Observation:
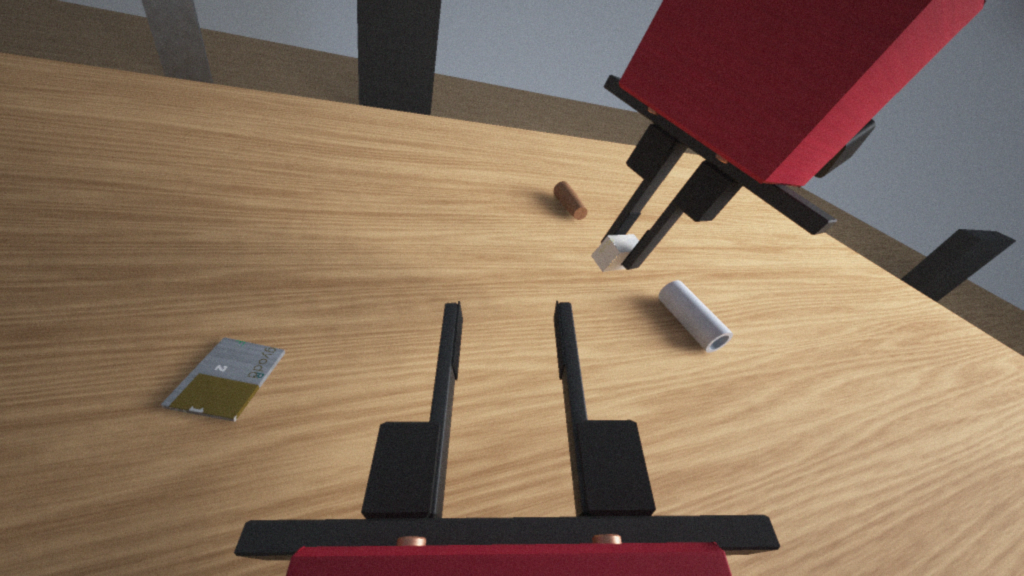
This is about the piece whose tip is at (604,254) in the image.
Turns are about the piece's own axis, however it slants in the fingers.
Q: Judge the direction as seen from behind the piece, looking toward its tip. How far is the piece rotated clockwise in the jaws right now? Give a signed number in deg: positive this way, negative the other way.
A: -6

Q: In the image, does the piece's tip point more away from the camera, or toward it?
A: Toward
